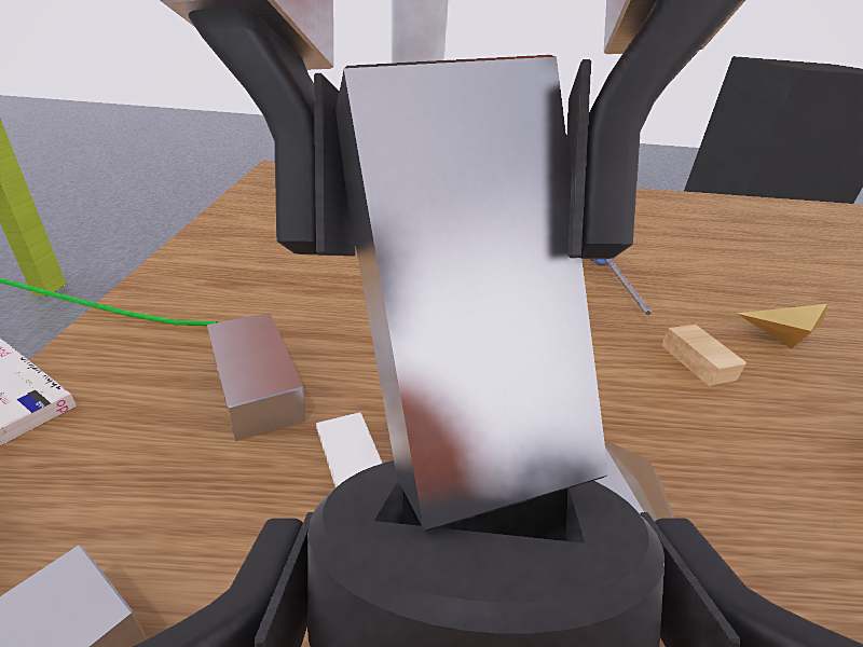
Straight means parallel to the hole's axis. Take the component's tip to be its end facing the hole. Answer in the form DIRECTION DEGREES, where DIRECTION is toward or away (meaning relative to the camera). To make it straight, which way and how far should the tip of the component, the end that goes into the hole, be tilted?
toward 4.5
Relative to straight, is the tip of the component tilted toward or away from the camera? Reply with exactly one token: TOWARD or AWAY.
AWAY
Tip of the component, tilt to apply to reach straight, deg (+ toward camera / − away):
4.5°
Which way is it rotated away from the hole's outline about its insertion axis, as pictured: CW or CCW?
CCW
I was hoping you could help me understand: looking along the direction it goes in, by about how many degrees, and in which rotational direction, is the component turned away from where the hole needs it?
24.5° counterclockwise
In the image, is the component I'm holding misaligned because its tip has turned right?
Yes
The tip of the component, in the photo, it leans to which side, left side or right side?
right
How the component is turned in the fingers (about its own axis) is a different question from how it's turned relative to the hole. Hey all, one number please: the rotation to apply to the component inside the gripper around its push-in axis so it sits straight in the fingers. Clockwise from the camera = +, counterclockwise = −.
24.9°
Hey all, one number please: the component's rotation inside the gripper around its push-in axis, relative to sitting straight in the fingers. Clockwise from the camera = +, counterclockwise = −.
-24.9°
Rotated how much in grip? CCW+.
+24.9°
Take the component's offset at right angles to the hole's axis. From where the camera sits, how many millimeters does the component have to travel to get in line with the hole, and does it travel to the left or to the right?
2.6 mm, to the left
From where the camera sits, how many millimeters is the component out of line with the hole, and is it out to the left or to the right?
2.6 mm, to the right
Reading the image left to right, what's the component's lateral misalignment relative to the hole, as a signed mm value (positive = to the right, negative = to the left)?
+2.6 mm
